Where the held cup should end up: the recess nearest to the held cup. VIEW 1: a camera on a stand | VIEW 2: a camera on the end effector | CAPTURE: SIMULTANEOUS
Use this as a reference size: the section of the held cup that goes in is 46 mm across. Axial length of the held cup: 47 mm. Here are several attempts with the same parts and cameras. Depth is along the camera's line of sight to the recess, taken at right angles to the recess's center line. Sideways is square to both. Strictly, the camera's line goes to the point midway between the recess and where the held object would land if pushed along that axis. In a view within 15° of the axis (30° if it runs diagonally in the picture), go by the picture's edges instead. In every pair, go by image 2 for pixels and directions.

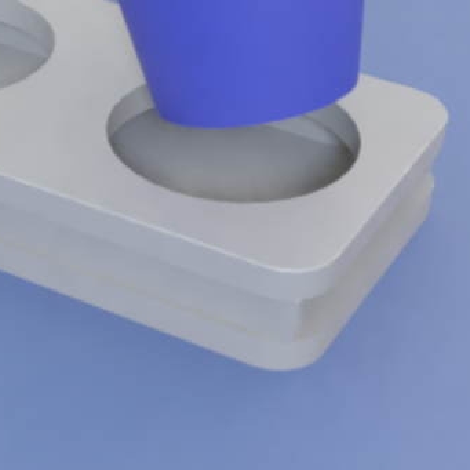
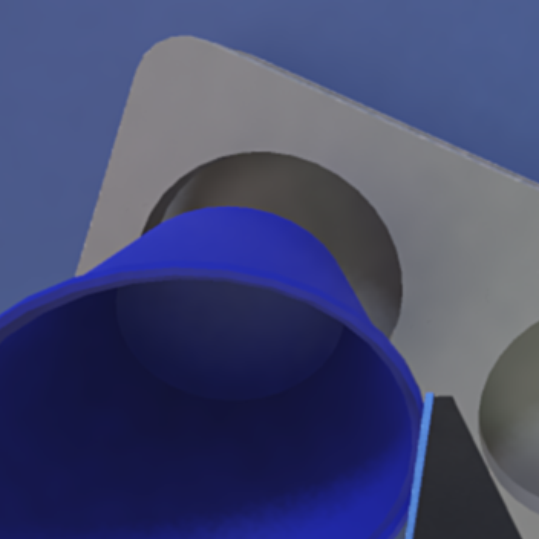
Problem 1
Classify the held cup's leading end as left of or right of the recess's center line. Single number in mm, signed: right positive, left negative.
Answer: -4.3

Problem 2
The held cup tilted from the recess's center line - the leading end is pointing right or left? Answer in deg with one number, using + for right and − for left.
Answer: -13

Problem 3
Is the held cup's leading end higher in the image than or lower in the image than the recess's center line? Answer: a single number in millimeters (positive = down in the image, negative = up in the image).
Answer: 3.0

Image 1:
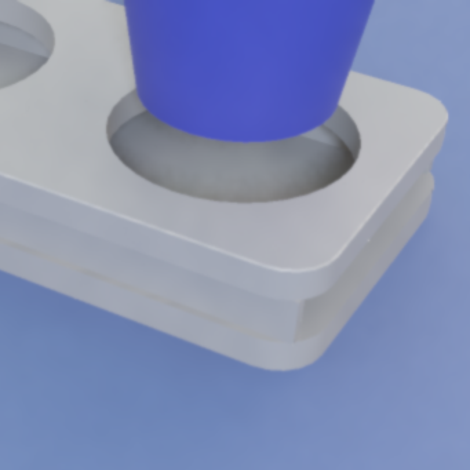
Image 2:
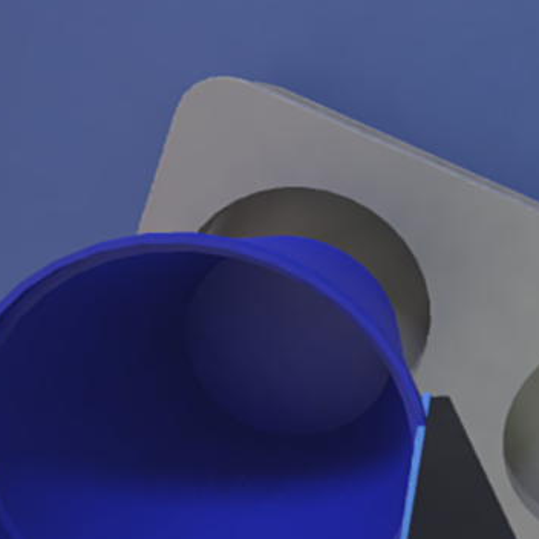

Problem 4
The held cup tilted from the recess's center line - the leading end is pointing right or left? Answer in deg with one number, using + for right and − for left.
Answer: 0

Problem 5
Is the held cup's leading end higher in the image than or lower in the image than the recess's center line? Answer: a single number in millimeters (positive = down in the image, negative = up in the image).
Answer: 2.7

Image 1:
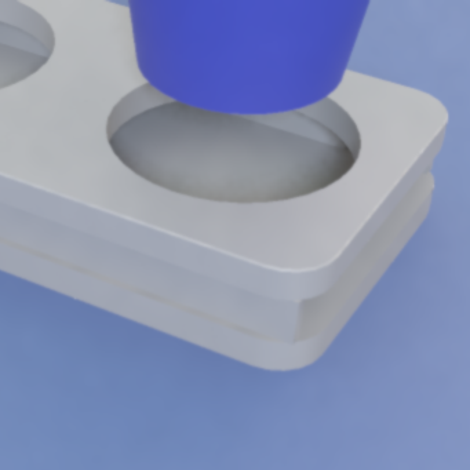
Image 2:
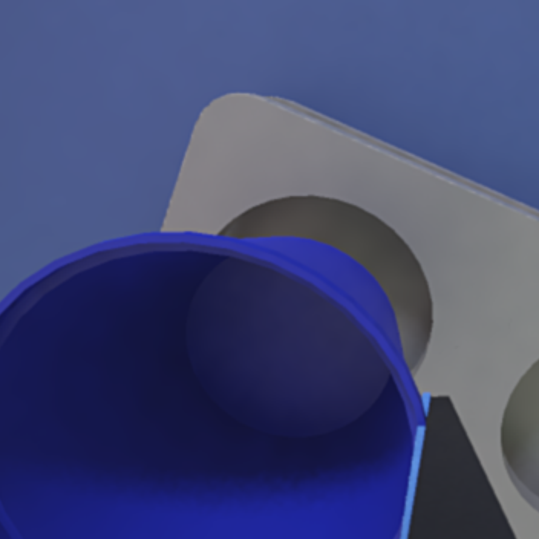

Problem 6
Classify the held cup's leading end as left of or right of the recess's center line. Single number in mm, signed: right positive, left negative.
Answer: 0.0

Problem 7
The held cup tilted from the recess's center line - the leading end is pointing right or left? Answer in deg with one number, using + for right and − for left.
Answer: 0

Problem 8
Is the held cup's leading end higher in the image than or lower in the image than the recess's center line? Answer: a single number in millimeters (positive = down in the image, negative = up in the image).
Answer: 0.0

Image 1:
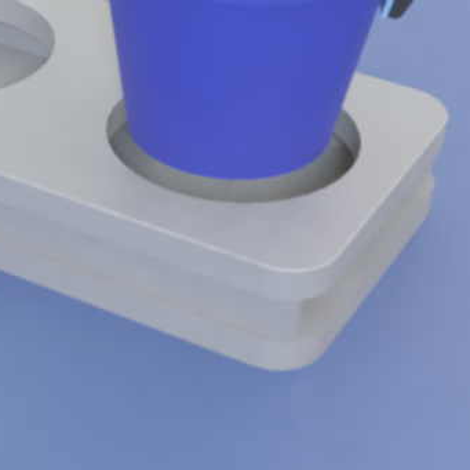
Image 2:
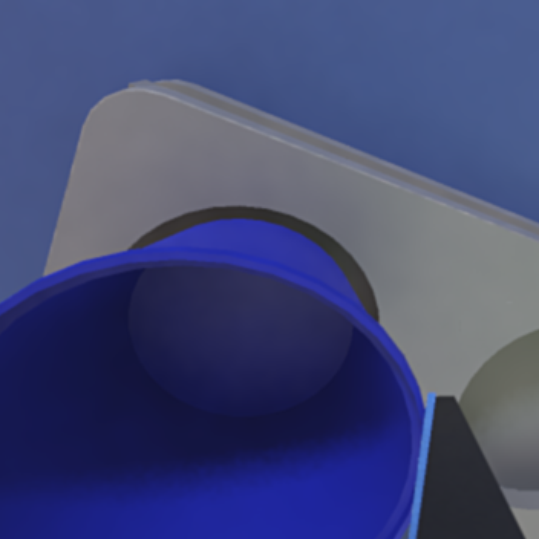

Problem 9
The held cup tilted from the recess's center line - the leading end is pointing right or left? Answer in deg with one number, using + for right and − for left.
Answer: 0

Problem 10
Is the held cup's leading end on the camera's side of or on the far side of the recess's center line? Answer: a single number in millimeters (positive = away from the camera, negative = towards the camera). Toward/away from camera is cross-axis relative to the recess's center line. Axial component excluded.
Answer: -4.9
